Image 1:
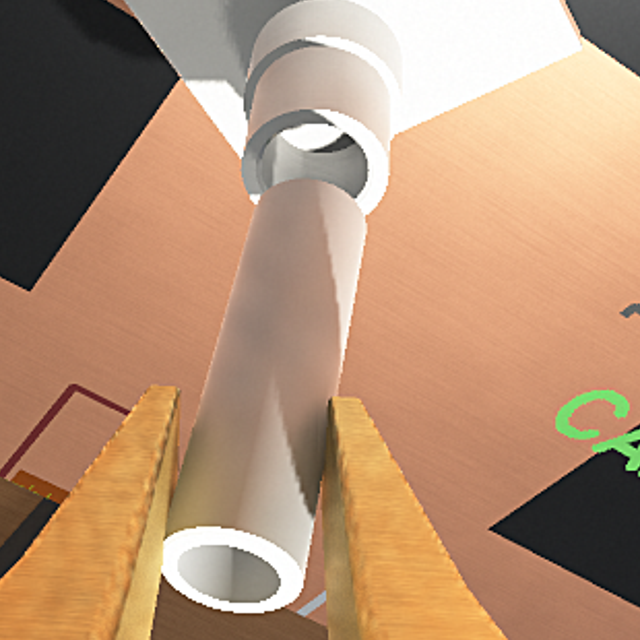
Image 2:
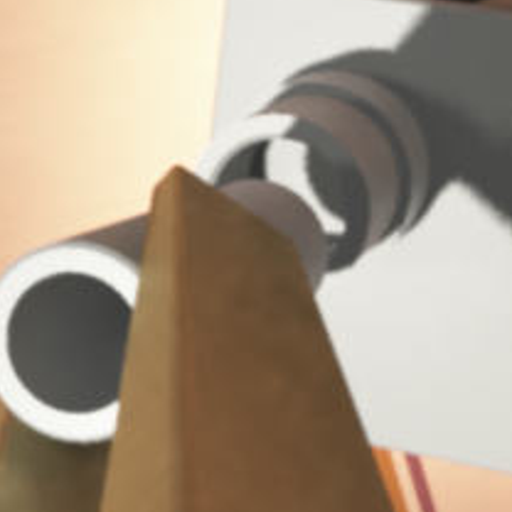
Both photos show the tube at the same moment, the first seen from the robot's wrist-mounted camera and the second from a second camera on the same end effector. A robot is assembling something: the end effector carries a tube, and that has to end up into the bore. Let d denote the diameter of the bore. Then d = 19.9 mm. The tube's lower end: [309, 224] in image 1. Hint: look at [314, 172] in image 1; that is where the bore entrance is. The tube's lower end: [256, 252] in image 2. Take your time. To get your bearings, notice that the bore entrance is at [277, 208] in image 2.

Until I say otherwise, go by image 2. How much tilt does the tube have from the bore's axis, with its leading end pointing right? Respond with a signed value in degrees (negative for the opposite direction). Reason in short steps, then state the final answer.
Leading end at [256, 252]
50 mm back along its center line: [139, 310]
If it were straight, that would be at [133, 350]
The difference has a component of 5.8 px right
At about 8.99 px/mm, that's 5.8 / 8.99 = 0.6 mm
Its tail end leans asin(0.6 / 50) = 1° that way, so its leading end points left
=> -1
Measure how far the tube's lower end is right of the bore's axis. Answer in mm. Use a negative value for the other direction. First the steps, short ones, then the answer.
Leading end at [256, 252], bore at [277, 208]
Gap along the axis ≈ 19.0 mm
Pushed straight in, it lands at [291, 224]
Its miss has a component of 14.2 px right
Scale that way ≈ 6.82 px/mm
Offset = 14.2 / 6.82 = 2.1 mm
=> +2.1
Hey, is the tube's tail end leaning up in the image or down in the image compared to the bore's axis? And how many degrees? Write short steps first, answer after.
Leading end at [256, 252]
50 mm back along its center line: [139, 310]
If it were straight, that would be at [133, 350]
The difference has a component of 39.8 px up in the image
At about 9.09 px/mm, that's 39.8 / 9.09 = 4.4 mm
Its tail end leans asin(4.4 / 50) = 5° that way, so its leading end points down in the image
=> Up, 5°
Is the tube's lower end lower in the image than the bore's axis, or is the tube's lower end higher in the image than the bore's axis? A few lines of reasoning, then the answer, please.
Leading end at [256, 252], bore at [277, 208]
Gap along the axis ≈ 19.0 mm
Pushed straight in, it lands at [291, 224]
Its miss has a component of 15.2 px down in the image
Scale that way ≈ 6.86 px/mm
Offset = 15.2 / 6.86 = 2.2 mm
=> Lower
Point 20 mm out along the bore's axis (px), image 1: [306, 241]
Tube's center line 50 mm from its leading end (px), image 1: [256, 453]
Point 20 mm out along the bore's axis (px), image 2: [239, 236]
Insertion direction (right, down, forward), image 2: [0.28, -0.22, 0.93]
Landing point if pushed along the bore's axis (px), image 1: [317, 158]
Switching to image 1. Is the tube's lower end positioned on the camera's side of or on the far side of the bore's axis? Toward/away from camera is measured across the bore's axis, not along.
Camera's side
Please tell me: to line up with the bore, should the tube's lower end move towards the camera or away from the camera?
Away
